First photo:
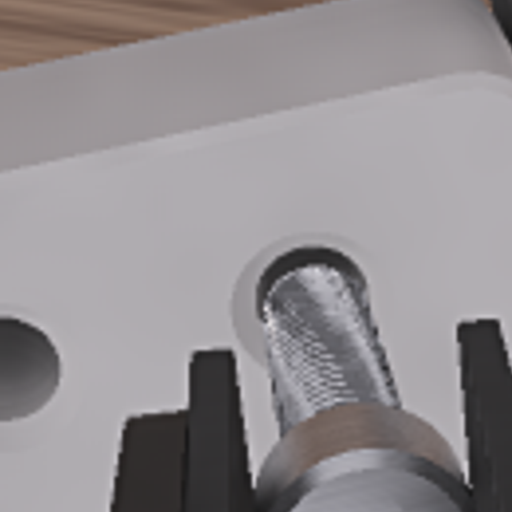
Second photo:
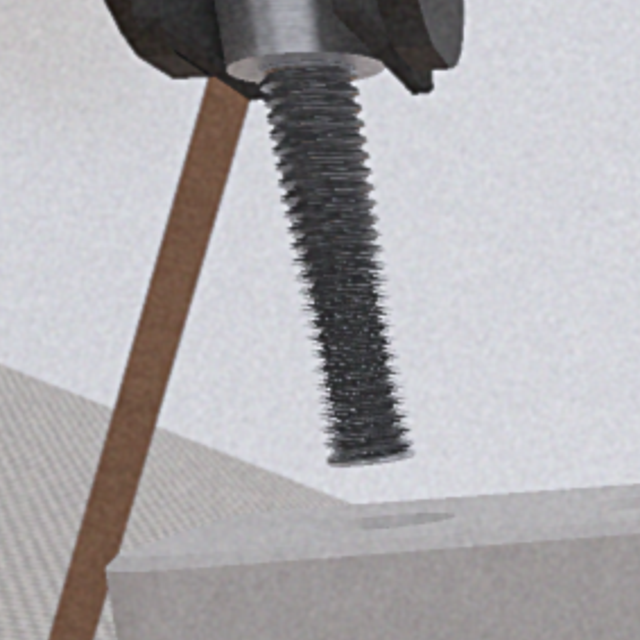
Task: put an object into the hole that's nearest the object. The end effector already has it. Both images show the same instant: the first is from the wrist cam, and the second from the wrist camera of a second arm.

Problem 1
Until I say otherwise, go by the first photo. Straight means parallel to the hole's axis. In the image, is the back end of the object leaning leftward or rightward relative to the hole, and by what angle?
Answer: Rightward, 2°
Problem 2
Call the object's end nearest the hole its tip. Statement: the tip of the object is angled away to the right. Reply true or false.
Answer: false
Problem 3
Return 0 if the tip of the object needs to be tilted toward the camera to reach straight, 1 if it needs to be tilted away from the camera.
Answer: 0
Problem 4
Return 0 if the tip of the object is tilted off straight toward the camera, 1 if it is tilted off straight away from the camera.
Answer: 1
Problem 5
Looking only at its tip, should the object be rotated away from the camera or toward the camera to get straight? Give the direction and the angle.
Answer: Toward the camera, 3°
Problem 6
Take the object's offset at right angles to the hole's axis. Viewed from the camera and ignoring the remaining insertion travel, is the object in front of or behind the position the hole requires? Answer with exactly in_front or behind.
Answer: in_front
